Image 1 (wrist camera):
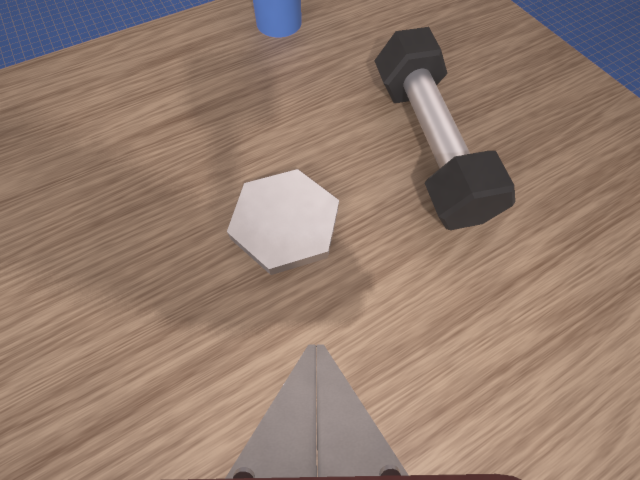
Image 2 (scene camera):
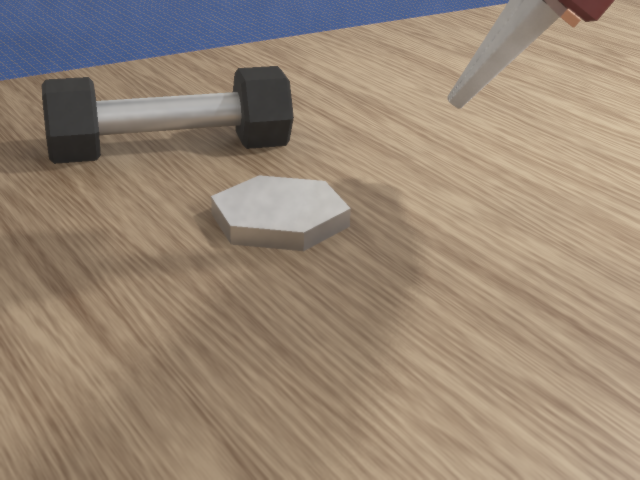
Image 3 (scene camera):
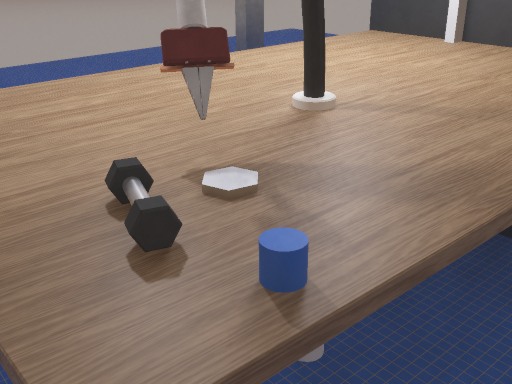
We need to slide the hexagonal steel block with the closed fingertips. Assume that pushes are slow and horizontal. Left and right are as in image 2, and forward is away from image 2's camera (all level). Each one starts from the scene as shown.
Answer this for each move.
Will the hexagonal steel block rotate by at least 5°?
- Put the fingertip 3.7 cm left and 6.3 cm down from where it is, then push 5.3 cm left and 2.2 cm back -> No
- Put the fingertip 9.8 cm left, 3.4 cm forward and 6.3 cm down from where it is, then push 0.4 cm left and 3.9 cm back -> No
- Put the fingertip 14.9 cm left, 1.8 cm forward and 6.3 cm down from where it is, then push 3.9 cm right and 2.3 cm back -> Yes
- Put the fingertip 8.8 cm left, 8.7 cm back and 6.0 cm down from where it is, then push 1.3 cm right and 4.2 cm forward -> Yes
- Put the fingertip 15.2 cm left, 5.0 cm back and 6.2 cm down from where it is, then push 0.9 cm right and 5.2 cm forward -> Yes
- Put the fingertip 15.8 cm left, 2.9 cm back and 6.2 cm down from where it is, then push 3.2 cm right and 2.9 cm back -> Yes
